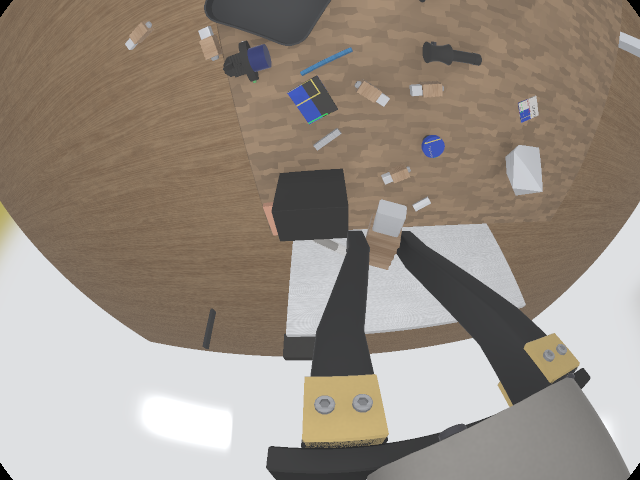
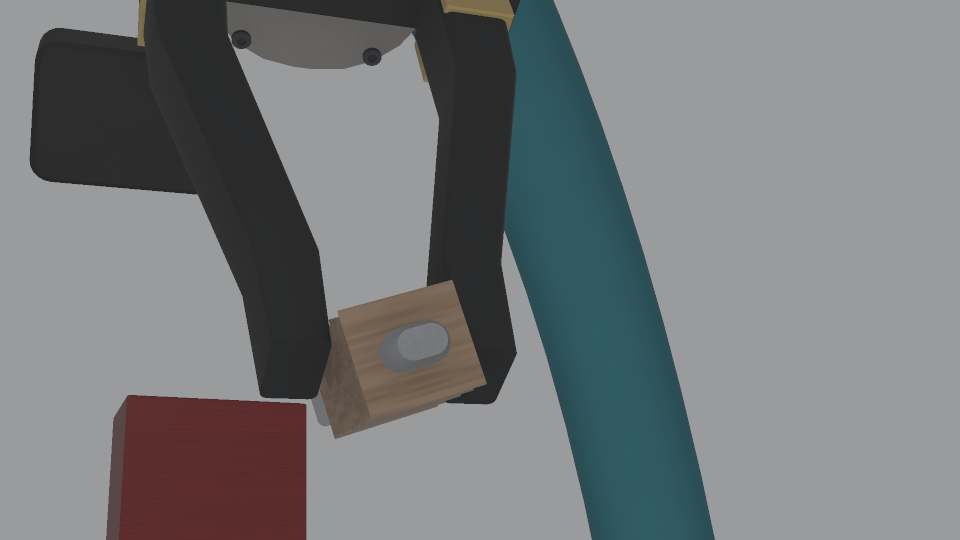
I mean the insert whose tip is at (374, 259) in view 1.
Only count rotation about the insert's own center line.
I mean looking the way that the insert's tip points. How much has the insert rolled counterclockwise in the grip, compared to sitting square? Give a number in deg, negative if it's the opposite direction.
-18

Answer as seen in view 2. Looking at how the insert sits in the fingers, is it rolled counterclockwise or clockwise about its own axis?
counterclockwise

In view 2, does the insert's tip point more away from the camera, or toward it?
toward

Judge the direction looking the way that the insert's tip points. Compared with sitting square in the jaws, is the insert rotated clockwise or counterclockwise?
clockwise
